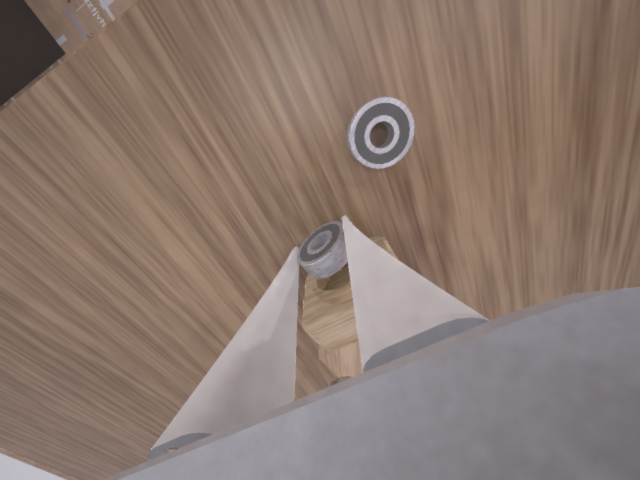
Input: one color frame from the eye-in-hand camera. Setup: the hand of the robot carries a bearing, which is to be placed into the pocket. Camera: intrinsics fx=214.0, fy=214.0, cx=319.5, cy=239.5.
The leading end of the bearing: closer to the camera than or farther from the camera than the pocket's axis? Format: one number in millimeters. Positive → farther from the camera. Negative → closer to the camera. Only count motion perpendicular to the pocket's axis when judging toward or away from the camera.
3.0
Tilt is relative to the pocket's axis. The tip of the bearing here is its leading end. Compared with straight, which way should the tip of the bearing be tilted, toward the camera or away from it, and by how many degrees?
Toward the camera, 4°
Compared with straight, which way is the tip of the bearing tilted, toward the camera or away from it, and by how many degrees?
Away from the camera, 4°
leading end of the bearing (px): [331, 255]
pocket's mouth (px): [340, 267]
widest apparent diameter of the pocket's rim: 58 px
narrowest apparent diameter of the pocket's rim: 30 px
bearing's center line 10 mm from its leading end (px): [320, 244]
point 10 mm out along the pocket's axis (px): [331, 255]
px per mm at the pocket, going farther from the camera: 0.9
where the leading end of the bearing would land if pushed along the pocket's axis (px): [338, 265]
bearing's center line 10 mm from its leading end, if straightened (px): [321, 242]
